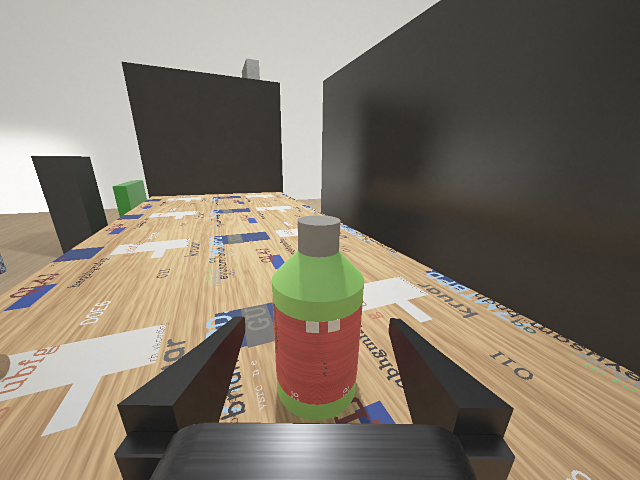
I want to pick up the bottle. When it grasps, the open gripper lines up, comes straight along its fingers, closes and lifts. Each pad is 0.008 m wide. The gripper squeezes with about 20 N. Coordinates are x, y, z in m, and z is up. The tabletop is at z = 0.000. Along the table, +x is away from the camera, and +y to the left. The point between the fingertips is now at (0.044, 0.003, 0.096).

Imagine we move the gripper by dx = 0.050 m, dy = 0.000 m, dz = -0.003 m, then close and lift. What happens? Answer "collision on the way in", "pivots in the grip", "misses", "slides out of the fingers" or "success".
success
